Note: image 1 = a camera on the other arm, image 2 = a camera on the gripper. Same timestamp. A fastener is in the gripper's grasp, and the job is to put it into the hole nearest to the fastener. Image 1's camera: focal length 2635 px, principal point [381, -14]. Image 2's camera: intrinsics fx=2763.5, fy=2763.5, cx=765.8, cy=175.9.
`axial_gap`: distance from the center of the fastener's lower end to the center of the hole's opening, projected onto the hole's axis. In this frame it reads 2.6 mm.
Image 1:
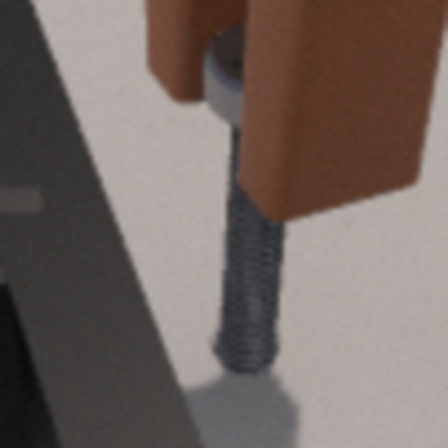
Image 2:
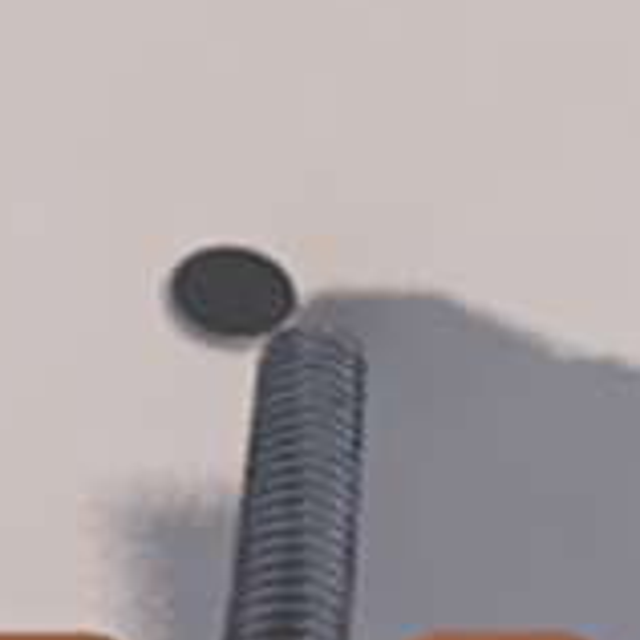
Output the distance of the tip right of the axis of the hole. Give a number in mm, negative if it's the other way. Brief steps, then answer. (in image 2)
Tip at [312, 364], hole at [232, 303]
Gap along the axis ≈ 2.6 mm
Pushed straight in, it lands at [318, 336]
Its miss has a component of 91.0 px right
Scale that way ≈ 18.99 px/mm
Offset = 91.0 / 18.99 = 4.8 mm
Final answer: 4.8
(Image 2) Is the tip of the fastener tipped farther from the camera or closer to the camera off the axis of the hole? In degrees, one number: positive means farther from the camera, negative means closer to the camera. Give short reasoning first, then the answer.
Tip at [312, 364]
10 mm back along its center line: [301, 485]
If it were straight, that would be at [289, 482]
The difference has a component of 0.3 px farther from the camera
At about 15.78 px/mm, that's 0.3 / 15.78 = 0.0 mm
Its tail end leans asin(0.0 / 10) = 0° that way
Final answer: 0
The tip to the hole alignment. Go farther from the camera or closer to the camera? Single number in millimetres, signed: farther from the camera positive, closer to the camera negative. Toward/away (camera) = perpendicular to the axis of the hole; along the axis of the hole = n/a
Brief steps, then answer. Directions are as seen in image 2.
Image 2: tip at [312, 364], hole at [232, 303]
Image 1: tip at [246, 358], hole at [245, 344]
Let g be the gap along the axis, d the offset away from image 2's camera, and s the offset to the right in image 2
s ≈ 4.8 mm
In image 2 it looks 2.2 mm out along the axis: 0.58 g + 0.81 d - 0.02 s = 2.2
In image 1 it looks -1.4 mm out along the axis: 0.74 g - 0.15 d - 0.65 s = -1.4
Solving: g = 2.5 mm, d = 1.0 mm
Final answer: -1.0
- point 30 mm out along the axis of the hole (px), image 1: [258, 110]
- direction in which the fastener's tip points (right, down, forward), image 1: [-0.08, 0.79, 0.61]
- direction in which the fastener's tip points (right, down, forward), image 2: [-0.08, -0.54, 0.84]
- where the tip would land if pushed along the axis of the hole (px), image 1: [245, 377]
